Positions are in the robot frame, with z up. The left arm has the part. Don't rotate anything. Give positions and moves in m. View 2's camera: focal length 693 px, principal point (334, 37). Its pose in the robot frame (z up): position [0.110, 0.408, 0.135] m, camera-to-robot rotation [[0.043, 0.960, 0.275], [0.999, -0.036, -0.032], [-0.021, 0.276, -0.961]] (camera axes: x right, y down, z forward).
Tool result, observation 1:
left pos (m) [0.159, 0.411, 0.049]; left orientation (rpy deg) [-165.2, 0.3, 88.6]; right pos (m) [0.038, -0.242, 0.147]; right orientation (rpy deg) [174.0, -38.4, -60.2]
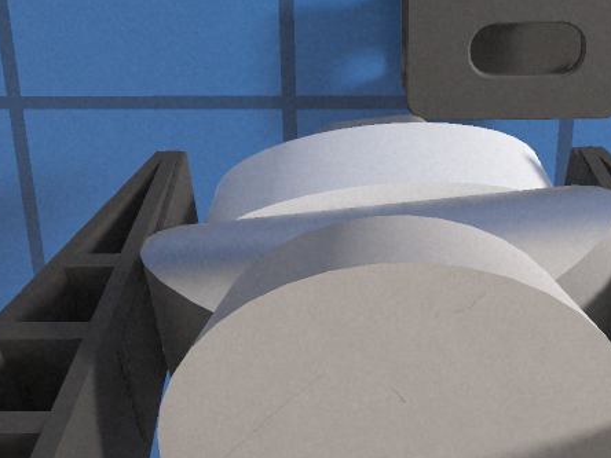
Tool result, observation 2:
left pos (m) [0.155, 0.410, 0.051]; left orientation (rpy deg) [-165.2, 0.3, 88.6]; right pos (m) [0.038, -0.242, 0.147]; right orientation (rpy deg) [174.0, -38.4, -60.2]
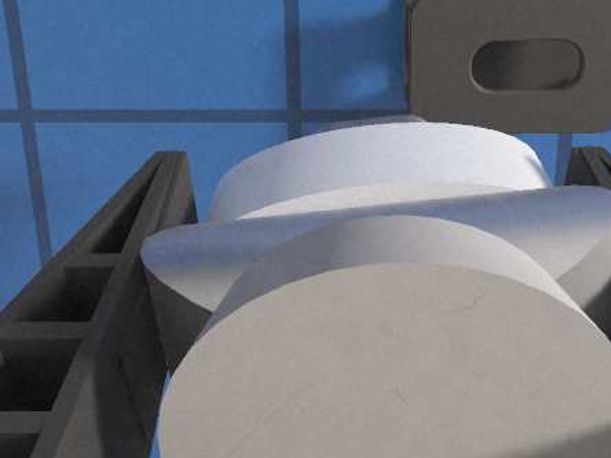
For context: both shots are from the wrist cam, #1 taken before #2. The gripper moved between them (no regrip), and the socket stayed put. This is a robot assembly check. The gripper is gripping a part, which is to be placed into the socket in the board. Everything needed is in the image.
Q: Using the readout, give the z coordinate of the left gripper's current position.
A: 0.051
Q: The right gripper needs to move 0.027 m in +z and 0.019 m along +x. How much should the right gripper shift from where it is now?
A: [0.019, 0.000, 0.027]
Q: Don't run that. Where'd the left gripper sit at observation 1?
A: [0.159, 0.411, 0.049]
